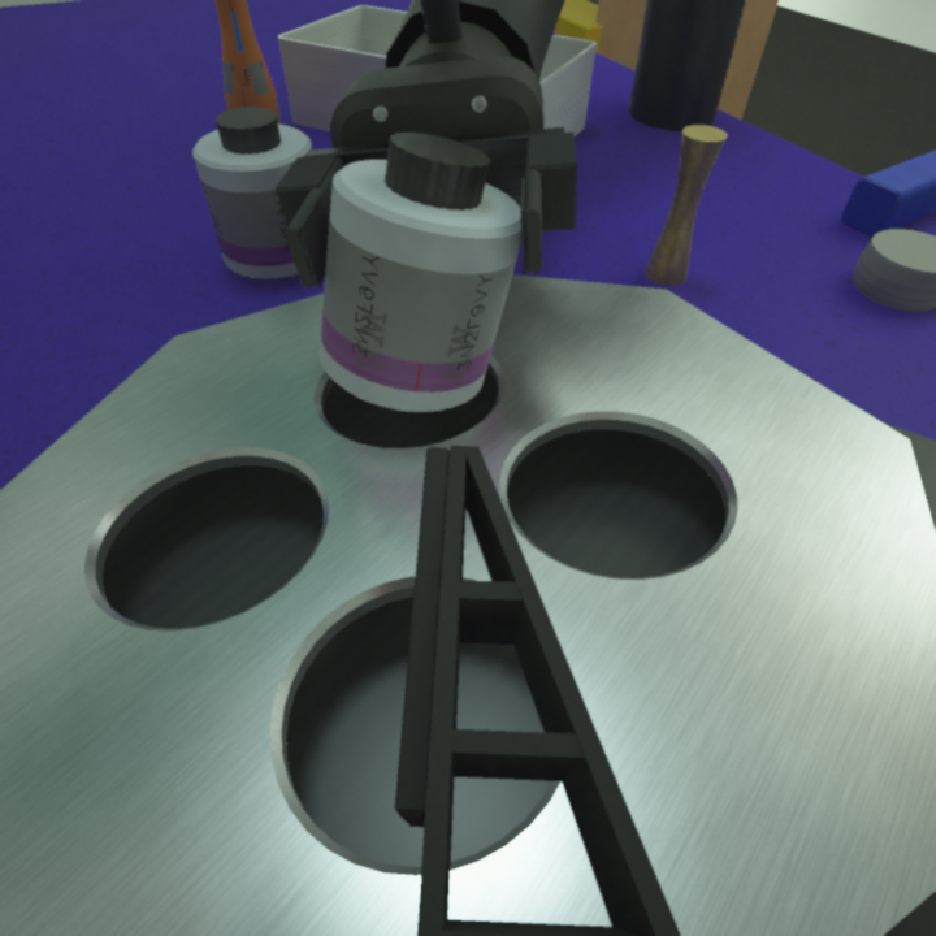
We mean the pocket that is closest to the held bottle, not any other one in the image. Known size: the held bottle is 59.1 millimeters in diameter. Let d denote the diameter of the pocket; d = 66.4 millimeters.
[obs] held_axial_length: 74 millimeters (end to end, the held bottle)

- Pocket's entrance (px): (409, 384)
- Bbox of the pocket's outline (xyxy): [319, 335, 499, 444]
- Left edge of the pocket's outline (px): (319, 396)
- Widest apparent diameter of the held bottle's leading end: 153 px
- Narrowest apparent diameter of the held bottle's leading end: 79 px
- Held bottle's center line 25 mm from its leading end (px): (413, 303)
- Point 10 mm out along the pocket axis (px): (406, 362)
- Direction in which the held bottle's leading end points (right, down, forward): [-0.21, 0.75, 0.62]
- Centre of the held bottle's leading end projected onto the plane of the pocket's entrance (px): (405, 384)
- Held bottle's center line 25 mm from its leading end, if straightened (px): (393, 305)

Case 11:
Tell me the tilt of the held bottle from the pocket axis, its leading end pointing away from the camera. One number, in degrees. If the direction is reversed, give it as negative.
-2

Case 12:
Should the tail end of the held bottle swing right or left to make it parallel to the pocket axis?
Left

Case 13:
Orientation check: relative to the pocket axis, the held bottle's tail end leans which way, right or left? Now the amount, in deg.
16° right

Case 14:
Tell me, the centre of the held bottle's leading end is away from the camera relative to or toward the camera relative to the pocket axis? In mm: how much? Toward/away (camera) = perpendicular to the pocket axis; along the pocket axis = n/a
1 mm away
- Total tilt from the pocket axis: 16°
